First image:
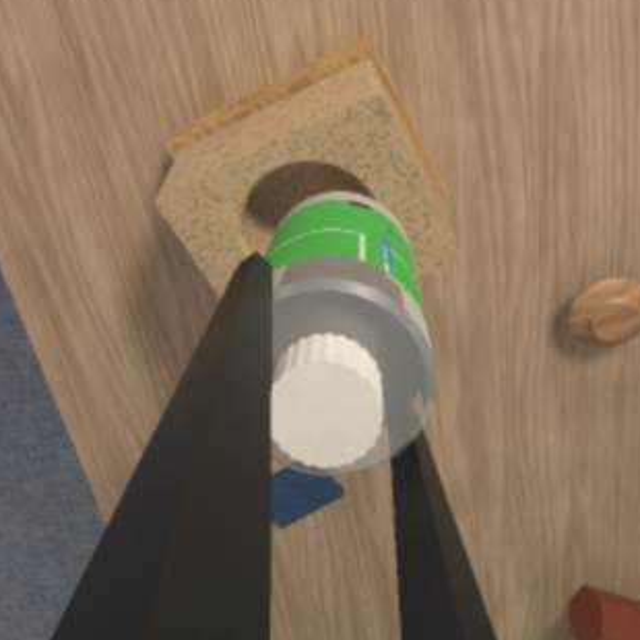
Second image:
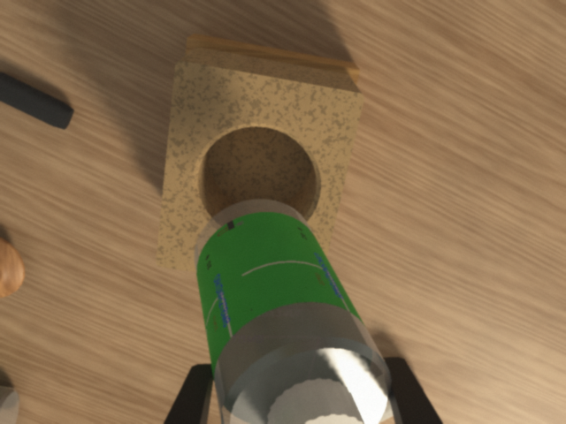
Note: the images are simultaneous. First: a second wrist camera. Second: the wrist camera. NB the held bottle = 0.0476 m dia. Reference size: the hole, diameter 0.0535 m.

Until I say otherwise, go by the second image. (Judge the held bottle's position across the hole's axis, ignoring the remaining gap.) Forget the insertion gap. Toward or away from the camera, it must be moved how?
Toward the camera
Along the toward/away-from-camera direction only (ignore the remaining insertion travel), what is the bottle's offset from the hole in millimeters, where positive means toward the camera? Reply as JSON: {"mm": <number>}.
{"mm": -13.6}
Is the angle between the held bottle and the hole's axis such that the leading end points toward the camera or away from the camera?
Toward
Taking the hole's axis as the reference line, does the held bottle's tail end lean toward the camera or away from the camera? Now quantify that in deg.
Away, 3 degrees
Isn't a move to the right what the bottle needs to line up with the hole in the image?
No
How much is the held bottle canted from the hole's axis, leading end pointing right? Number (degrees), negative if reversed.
-13
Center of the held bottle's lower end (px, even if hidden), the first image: (340, 258)
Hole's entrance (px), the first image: (309, 226)
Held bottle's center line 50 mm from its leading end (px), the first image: (333, 319)
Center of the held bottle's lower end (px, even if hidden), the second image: (254, 250)
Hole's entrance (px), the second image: (256, 186)
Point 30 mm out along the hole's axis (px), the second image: (253, 212)
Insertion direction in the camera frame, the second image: [0.00, -0.40, 0.92]
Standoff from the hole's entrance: 36.4 mm
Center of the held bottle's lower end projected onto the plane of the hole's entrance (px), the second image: (257, 214)
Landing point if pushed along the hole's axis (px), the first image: (336, 207)
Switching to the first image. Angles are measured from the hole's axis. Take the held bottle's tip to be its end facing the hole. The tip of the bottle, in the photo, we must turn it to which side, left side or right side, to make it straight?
left
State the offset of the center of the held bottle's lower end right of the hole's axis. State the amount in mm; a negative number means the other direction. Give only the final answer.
11.1
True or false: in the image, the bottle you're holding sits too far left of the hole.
False
